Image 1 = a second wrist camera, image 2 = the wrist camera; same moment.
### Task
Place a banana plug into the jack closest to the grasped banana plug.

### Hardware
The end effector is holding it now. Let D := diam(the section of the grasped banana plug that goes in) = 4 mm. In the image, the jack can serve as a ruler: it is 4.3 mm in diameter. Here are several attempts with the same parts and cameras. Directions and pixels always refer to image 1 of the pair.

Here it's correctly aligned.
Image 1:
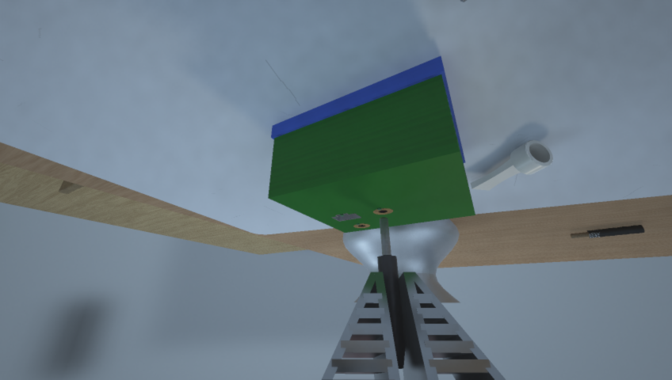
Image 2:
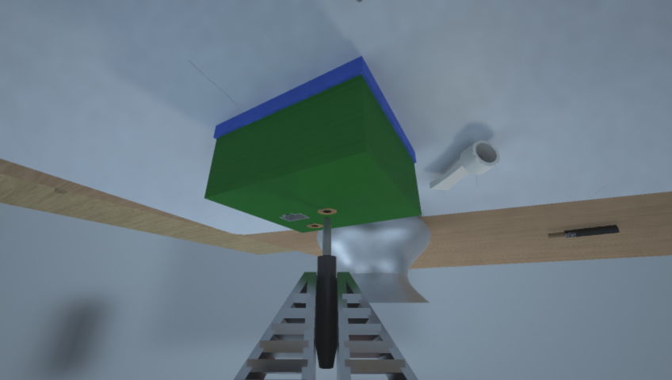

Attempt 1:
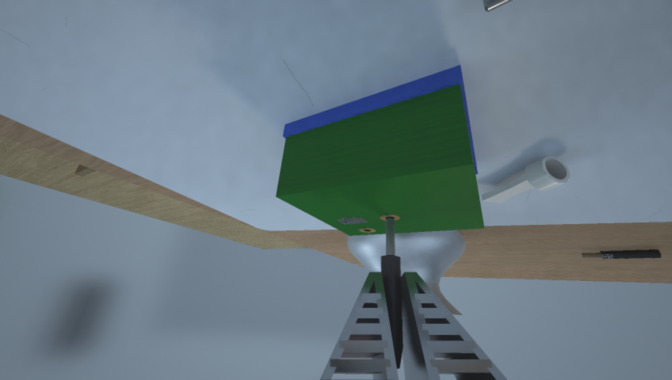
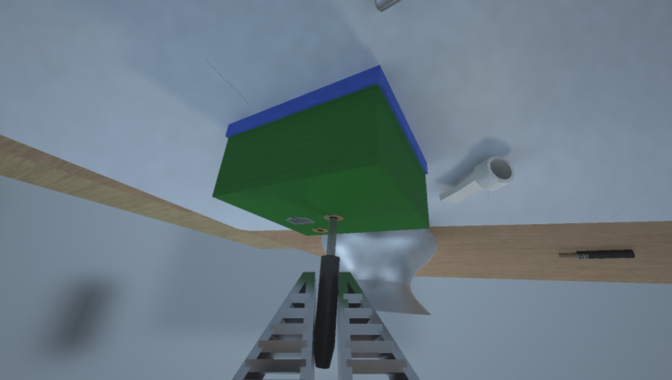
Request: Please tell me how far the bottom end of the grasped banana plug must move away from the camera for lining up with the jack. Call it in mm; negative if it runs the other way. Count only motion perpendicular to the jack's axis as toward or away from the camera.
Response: 0
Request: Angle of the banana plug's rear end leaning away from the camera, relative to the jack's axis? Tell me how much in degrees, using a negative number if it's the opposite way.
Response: 0
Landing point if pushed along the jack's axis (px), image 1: (389, 217)
